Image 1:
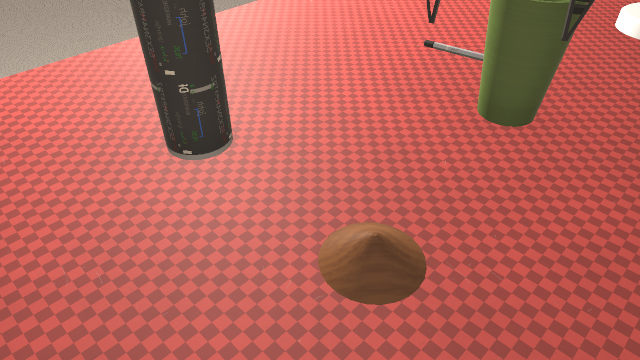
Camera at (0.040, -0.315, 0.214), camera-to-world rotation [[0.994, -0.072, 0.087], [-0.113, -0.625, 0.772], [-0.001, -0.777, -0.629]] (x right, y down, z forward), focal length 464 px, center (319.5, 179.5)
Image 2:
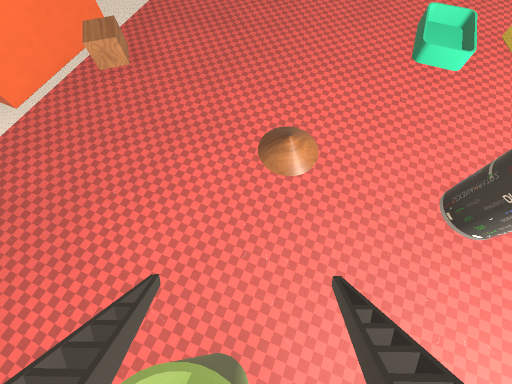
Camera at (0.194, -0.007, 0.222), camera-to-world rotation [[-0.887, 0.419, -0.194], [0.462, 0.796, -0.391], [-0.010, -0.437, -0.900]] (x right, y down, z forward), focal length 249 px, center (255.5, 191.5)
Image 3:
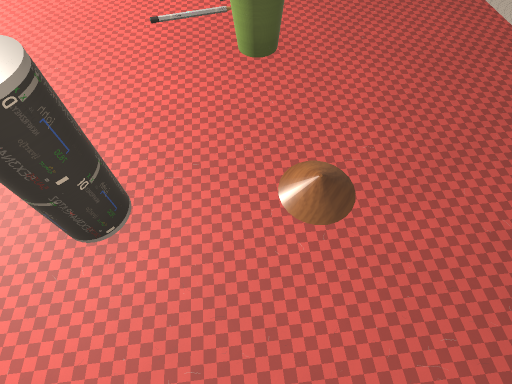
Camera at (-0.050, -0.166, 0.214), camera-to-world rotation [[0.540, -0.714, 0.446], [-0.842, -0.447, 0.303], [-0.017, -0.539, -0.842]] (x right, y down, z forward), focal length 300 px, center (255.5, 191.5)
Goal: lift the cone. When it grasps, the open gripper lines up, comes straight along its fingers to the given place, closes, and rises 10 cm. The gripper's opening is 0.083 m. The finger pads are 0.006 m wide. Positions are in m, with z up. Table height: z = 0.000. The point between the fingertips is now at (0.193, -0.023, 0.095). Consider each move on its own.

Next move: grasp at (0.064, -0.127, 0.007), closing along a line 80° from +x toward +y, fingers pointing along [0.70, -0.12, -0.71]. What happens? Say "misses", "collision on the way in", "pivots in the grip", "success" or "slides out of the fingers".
misses

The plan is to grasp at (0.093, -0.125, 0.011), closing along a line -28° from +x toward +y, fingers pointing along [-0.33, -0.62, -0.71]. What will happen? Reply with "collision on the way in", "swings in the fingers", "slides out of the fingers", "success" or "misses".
slides out of the fingers
